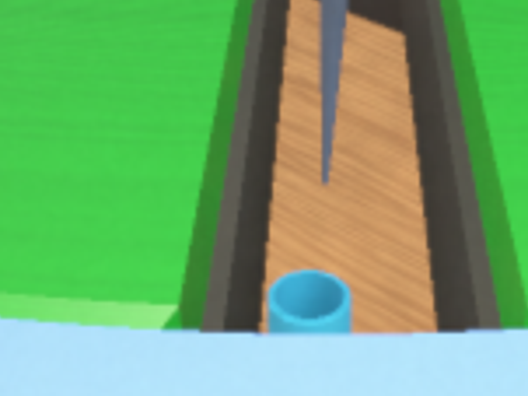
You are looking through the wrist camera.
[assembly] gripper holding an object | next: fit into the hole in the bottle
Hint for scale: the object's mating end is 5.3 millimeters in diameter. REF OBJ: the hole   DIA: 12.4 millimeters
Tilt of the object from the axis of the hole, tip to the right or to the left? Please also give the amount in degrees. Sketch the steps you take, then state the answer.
Tip at [325, 182]
30 mm back along its center line: [332, 26]
If it were straight, that would be at [325, 26]
The difference has a component of 7.0 px to the right
At about 6.47 px/mm, that's 7.0 / 6.47 = 1.1 mm
Its top leans asin(1.1 / 30) = 2° that way, so its tip points to the left
So: 2 deg left
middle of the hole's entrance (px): [309, 295]
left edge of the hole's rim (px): [274, 295]
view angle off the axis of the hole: 48 deg
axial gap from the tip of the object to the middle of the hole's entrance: 23.9 mm
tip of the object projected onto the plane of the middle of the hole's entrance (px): [325, 287]
